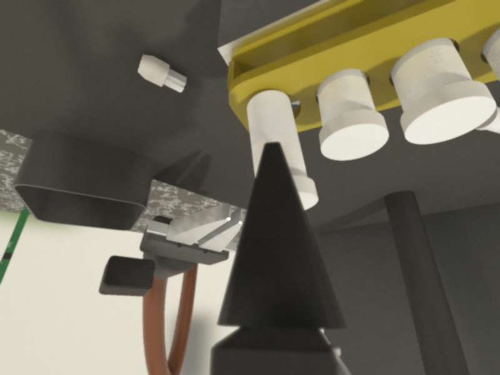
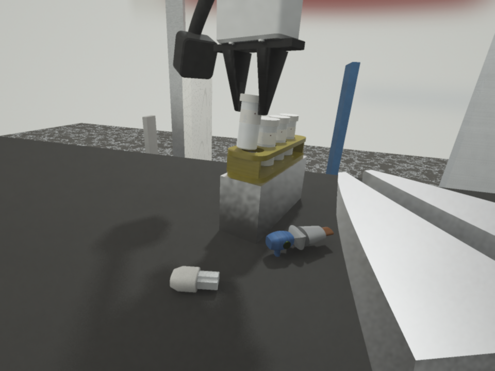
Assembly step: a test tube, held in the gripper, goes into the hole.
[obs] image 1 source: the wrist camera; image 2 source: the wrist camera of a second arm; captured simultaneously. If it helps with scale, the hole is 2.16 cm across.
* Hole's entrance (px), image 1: (277, 110)
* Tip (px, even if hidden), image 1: (268, 105)
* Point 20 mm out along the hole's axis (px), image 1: (279, 147)
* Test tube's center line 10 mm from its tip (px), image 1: (271, 123)
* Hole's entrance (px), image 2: (253, 149)
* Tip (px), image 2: (246, 148)
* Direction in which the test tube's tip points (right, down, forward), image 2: [-0.13, 0.94, 0.30]
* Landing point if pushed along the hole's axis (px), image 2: (246, 149)
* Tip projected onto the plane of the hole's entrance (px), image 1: (268, 104)

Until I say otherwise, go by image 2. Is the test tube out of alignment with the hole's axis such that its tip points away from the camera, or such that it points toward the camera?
Toward

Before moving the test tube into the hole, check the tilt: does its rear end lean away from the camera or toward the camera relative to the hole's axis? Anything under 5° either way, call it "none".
none

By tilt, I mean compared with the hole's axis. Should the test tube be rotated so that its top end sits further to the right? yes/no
no

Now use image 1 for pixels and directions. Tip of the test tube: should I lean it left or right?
Right.
